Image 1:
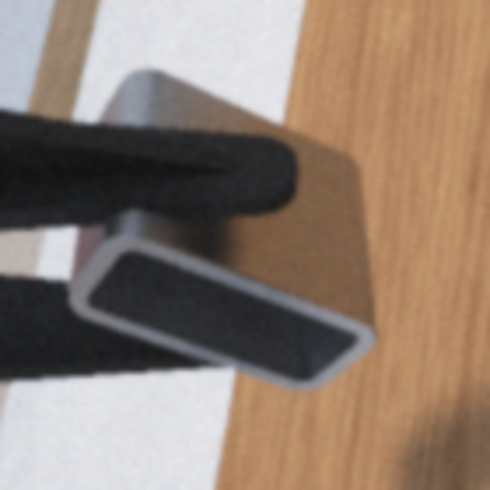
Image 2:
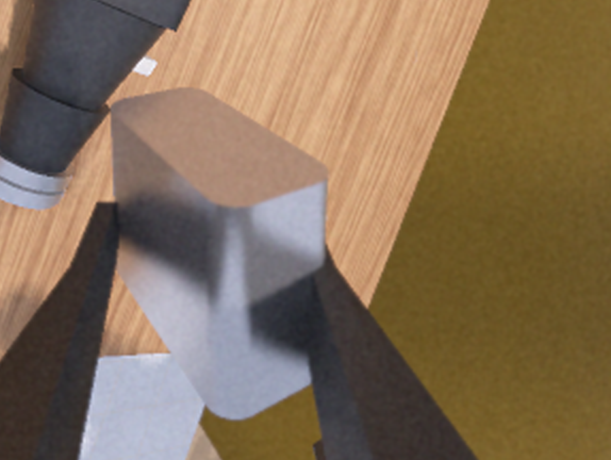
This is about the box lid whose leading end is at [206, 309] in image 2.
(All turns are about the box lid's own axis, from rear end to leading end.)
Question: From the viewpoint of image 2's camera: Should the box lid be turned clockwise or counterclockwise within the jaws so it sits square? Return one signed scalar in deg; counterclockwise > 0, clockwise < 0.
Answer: -30
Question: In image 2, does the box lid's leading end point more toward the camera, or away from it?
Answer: away
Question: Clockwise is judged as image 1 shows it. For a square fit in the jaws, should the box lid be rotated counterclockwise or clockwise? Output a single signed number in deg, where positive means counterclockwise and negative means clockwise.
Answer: 30
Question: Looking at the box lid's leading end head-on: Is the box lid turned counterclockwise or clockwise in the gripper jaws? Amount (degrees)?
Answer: clockwise, 30°
